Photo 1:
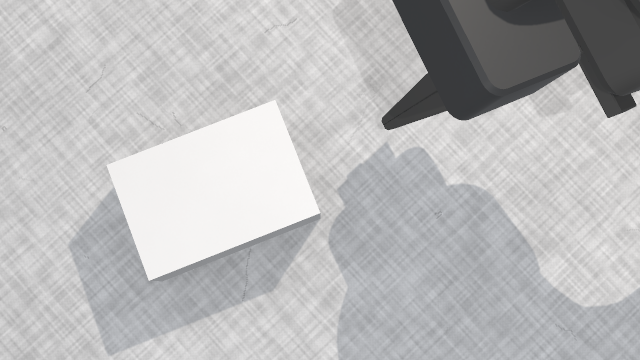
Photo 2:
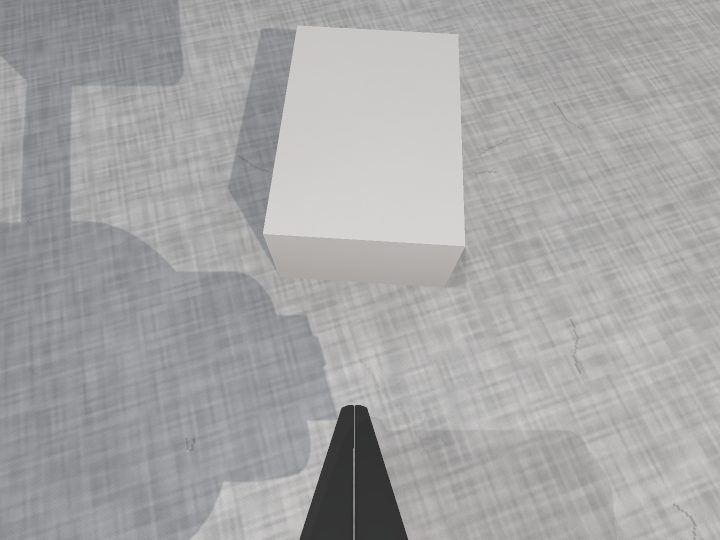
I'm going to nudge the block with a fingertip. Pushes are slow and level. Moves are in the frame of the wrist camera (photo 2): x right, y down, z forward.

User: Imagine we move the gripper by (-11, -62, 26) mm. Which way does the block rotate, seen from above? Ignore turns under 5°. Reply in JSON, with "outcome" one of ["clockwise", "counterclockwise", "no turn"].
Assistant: {"outcome": "clockwise"}
